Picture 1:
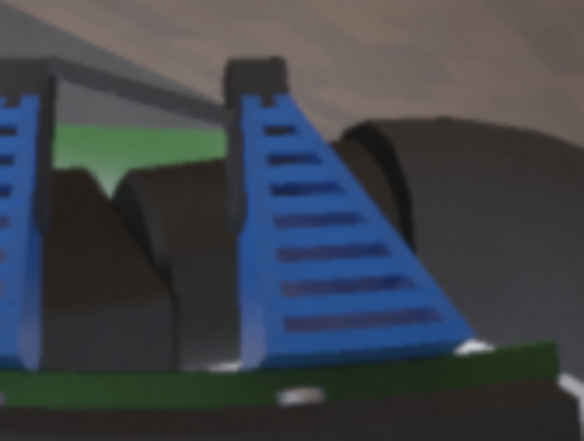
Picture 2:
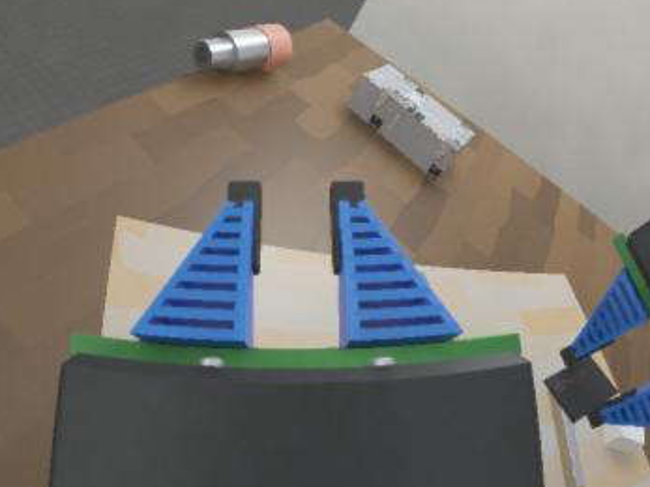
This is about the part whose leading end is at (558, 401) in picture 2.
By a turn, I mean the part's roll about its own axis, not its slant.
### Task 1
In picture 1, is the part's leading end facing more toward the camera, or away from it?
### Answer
away
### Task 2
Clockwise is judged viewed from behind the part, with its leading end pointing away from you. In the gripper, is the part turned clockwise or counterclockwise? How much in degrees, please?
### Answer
clockwise, 16 degrees
